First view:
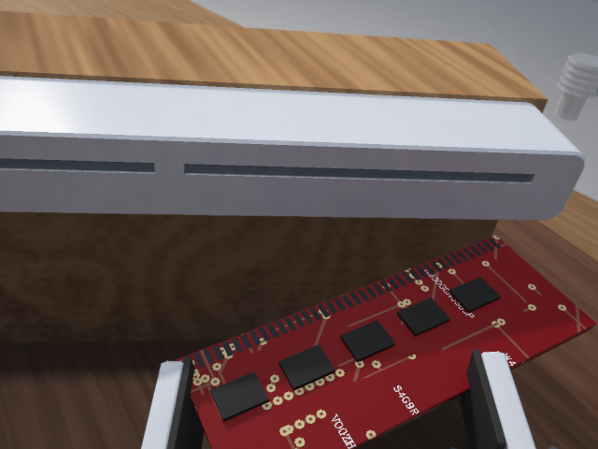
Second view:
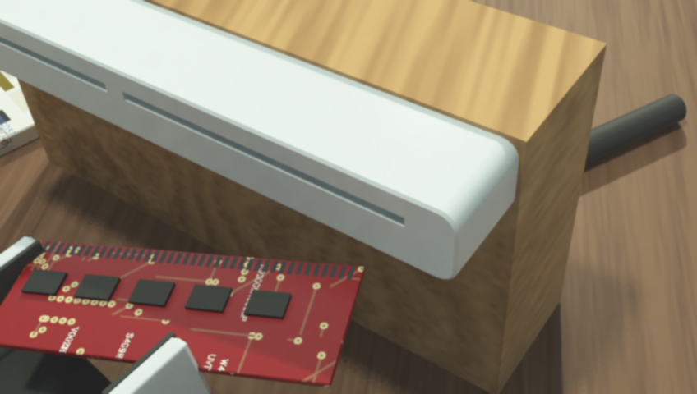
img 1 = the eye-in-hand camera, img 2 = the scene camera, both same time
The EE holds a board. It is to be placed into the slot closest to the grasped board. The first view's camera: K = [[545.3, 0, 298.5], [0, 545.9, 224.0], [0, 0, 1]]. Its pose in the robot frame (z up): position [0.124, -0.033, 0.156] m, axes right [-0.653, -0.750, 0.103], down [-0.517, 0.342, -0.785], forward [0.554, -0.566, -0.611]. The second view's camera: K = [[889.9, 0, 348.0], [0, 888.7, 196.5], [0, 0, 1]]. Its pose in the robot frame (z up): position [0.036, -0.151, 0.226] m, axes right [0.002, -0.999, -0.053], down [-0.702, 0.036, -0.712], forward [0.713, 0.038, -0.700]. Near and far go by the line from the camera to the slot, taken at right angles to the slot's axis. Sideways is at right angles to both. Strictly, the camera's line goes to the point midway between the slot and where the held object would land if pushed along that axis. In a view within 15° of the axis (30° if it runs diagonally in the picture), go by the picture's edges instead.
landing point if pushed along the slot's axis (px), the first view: (339, 234)
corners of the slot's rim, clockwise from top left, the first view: (187, 163), (531, 174), (527, 183), (187, 174)
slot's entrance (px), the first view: (366, 174)
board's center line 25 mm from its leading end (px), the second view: (154, 340)
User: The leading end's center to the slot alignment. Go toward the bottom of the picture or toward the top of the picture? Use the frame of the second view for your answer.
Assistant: up
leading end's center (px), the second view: (195, 254)
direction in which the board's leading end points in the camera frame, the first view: [-0.46, -0.60, 0.66]
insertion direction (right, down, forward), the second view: [0.57, -0.60, 0.56]
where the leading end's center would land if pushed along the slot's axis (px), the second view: (249, 203)
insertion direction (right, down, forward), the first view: [-0.11, -0.62, 0.78]
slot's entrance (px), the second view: (251, 153)
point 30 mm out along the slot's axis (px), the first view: (399, 260)
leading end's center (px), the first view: (354, 291)
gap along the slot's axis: 20.1 mm
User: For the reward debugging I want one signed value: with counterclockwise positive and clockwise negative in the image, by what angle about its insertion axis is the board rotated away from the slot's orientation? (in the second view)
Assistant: 6°
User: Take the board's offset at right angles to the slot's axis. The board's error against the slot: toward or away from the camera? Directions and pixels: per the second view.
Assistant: Away
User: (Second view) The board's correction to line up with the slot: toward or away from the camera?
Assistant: Toward
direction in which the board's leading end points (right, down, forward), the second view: [0.24, -0.70, 0.67]
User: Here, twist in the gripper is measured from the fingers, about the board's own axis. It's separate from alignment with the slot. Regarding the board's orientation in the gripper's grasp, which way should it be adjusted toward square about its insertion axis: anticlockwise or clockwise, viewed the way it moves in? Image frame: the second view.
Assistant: Anticlockwise
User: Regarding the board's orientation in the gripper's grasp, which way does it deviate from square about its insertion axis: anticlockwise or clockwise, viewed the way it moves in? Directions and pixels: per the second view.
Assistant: Clockwise
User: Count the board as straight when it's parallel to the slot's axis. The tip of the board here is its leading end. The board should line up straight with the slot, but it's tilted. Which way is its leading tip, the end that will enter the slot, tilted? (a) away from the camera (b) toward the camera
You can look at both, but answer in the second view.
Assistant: a
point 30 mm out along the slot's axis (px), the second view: (162, 233)
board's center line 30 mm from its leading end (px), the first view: (438, 400)
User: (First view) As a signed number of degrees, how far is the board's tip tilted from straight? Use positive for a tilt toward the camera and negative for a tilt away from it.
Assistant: +10°
